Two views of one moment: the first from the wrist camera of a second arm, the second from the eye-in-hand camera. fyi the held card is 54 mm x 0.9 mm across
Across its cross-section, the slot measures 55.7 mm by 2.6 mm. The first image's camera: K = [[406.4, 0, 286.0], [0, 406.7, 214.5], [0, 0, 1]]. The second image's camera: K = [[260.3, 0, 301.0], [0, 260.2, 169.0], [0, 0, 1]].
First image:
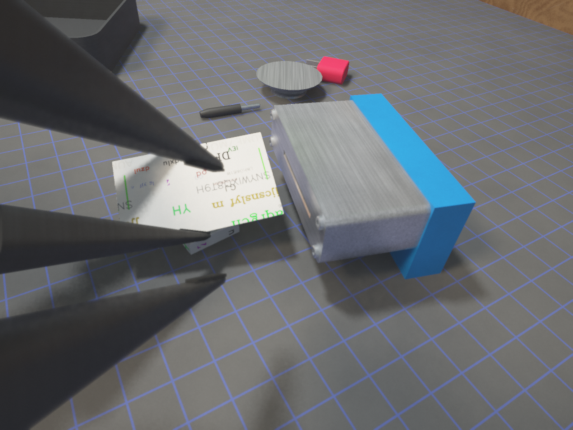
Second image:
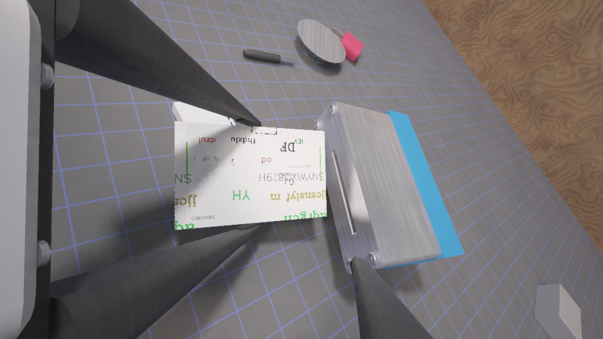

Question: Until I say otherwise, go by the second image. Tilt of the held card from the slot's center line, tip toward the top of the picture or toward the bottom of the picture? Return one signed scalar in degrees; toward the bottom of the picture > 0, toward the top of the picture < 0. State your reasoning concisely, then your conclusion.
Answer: Tip at (325, 173)
50 mm back along its center line: (246, 174)
If it were straight, that would be at (249, 168)
The difference has a component of 6.0 px toward the bottom of the picture
At about 1.83 px/mm, that's 6.0 / 1.83 = 3.3 mm
Its rear end leans asin(3.3 / 50) = 4° that way, so its tip points toward the top of the picture
Answer: -4
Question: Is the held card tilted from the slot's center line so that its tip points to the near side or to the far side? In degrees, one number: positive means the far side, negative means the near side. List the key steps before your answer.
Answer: Tip at (325, 173)
50 mm back along its center line: (246, 174)
If it were straight, that would be at (249, 168)
The difference has a component of 3.2 px to the far side
At about 0.61 px/mm, that's 3.2 / 0.61 = 5.2 mm
Its rear end leans asin(5.2 / 50) = 6° that way, so its tip points to the near side
Answer: -6
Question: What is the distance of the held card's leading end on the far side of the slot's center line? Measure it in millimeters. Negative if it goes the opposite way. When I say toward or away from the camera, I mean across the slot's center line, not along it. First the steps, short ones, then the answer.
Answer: The second image: tip at (325, 173), slot at (343, 189)
The first image: tip at (271, 171), slot at (295, 181)
Let g be the gap along the axis, d the offset away from the second image's camera, and s the offset downward in the second image
s ≈ -9.7 mm
In the second image it looks 11.3 mm out along the axis: 0.77 g + 0.64 d + 0.02 s = 11.3
In the first image it looks 13.1 mm out along the axis: 0.97 g + 0.22 d - 0.11 s = 13.1
Solving: g = 11.5 mm, d = 4.2 mm
Answer: +4.2
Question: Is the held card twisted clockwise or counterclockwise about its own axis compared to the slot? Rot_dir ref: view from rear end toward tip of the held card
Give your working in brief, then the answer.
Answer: Across its tip, its midline runs from (324, 133) to (326, 214)
Matched to the slot, that would run from (316, 139) to (334, 212)
So it's rolled about 23° clockwise
Answer: clockwise
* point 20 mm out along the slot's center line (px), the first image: (260, 184)
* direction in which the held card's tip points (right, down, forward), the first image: [0.96, -0.22, 0.14]
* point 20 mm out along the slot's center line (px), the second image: (317, 188)
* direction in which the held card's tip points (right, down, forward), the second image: [0.91, 0.00, 0.42]
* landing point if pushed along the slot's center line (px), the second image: (339, 174)
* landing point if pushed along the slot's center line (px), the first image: (291, 169)
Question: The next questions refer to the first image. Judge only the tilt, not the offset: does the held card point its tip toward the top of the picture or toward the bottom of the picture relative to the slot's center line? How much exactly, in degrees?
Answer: 6 degrees up
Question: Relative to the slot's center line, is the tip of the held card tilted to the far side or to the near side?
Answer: near side
